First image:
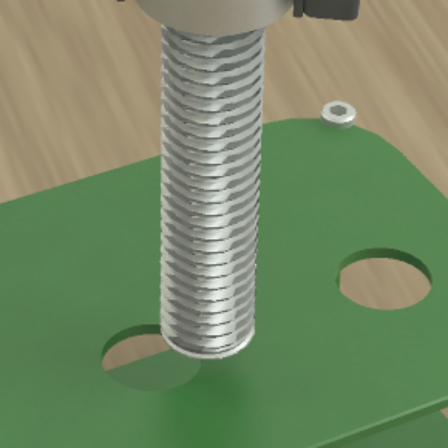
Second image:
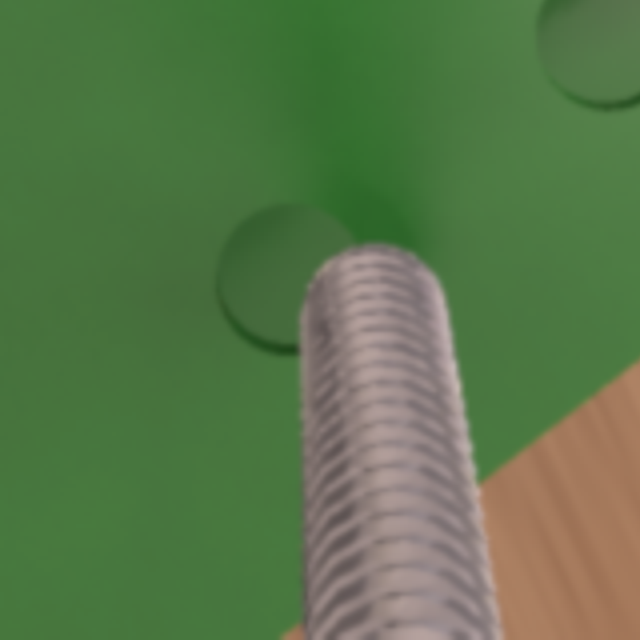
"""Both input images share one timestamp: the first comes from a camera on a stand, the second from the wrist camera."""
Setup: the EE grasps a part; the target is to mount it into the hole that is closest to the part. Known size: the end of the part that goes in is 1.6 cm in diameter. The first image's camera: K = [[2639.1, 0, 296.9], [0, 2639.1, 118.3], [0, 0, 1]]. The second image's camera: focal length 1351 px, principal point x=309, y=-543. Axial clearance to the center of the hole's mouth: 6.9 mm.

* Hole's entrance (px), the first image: x=151, y=357
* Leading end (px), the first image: x=207, y=330
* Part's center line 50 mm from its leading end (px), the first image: x=212, y=88
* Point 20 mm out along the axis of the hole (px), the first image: x=153, y=263
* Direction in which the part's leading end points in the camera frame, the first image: [-0.04, 0.79, 0.62]
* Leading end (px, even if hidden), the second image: x=373, y=312
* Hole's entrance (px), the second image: x=290, y=279
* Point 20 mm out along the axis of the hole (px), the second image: x=288, y=396
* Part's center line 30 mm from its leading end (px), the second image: x=392, y=534
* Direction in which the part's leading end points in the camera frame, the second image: [-0.01, 0.00, 1.00]
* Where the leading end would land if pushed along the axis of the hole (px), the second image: x=370, y=276
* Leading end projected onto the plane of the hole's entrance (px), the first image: x=206, y=361

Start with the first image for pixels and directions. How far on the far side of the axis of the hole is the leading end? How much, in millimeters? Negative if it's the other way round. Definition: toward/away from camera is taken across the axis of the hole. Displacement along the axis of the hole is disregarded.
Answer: -1

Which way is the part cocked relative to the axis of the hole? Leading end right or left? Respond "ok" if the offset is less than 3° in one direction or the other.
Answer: ok

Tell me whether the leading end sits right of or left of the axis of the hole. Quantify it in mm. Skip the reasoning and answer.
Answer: Right, 9 mm

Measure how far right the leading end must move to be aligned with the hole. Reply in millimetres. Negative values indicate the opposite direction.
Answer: -9

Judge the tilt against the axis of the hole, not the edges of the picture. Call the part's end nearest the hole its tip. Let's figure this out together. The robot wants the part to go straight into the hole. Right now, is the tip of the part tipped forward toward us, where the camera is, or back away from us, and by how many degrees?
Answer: Back away from us, 2 degrees.

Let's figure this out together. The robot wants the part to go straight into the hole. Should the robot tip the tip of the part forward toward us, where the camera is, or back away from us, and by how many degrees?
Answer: Forward toward us, 2 degrees.

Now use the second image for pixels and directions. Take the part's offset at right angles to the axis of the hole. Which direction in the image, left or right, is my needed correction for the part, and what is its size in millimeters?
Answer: Left, 9 mm

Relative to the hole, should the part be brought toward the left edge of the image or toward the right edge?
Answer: It should be brought toward the left edge.
